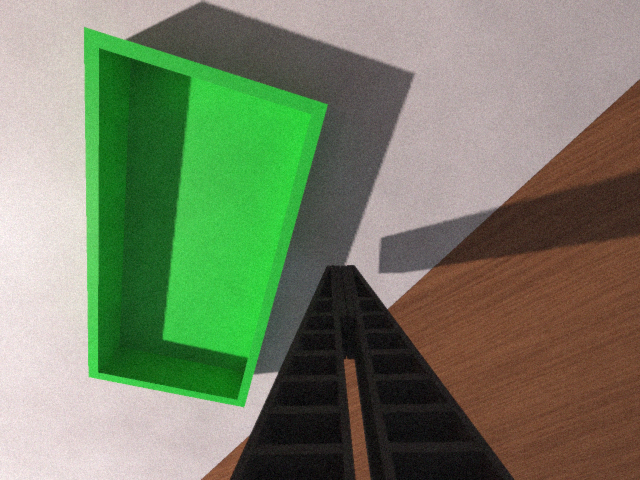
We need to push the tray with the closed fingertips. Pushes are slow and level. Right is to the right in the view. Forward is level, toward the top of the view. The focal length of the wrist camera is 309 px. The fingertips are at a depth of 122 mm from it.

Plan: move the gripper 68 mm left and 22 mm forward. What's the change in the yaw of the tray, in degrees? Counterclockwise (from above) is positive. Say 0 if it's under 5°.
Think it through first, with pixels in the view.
The push goes from (340, 283) to (155, 231).
In the view, it goes mostly left.
The center of mass is at (197, 251). Projected to the push's height, it's at (189, 261).
The push's line passes above the center of mass.
Pushing left, above the center of mass, turns it counterclockwise.
Answer: 26

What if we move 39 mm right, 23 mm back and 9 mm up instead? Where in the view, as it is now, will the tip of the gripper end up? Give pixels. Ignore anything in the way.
(438, 344)
